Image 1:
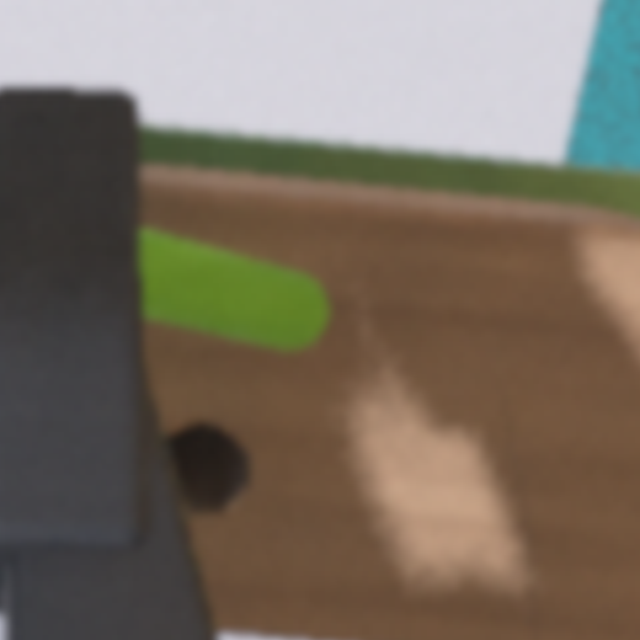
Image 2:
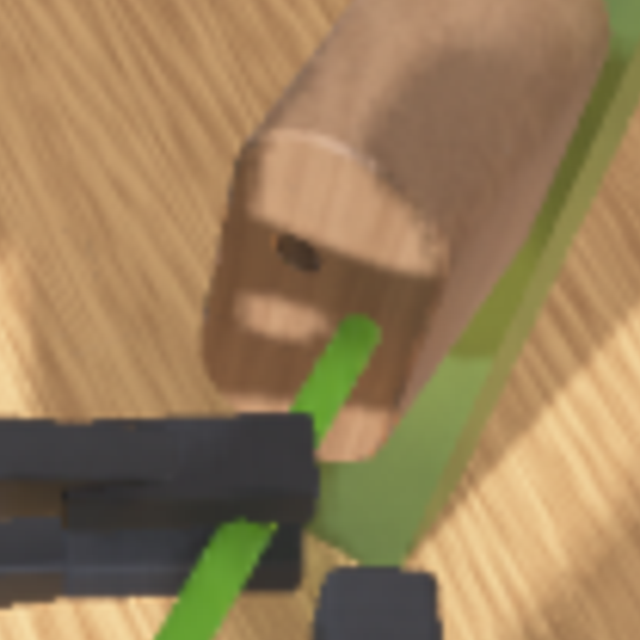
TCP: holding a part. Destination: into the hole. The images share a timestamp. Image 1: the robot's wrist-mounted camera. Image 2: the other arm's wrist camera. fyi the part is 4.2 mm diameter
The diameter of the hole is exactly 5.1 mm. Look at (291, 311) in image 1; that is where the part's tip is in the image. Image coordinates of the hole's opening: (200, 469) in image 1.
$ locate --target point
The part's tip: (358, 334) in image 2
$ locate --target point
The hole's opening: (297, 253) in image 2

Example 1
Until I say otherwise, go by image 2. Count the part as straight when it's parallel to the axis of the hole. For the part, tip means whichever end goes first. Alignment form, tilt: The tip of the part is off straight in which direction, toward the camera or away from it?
The tip is off straight by 33.4° away from the camera.
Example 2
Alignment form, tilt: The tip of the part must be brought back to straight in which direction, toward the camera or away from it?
The tip must be brought back 33.4° toward the camera.
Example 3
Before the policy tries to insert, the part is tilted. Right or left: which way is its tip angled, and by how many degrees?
Left, 1.8 degrees
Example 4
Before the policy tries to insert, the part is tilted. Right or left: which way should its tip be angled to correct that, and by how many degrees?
Right, 1.8 degrees
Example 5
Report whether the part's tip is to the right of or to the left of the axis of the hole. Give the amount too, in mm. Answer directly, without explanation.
9.7 mm right
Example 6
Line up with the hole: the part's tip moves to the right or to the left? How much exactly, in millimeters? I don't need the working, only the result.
9.7 mm left
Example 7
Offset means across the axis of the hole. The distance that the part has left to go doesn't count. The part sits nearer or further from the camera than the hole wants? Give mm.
Further, 2.0 mm.
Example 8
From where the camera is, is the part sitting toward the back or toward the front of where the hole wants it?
back
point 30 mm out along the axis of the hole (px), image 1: (246, 559)
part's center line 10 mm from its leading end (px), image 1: (204, 288)
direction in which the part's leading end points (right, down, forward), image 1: [0.57, 0.13, 0.81]
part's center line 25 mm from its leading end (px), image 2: (297, 439)
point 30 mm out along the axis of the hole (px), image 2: (136, 472)
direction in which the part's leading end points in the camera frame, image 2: [0.37, -0.51, 0.78]
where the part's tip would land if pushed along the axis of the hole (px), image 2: (369, 317)
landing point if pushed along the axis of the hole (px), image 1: (287, 307)
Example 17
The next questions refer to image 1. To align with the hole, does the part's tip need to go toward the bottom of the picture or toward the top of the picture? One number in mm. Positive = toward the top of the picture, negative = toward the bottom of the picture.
-8.8
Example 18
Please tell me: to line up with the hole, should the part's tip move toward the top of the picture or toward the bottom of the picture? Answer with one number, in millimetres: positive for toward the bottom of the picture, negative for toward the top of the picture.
8.8
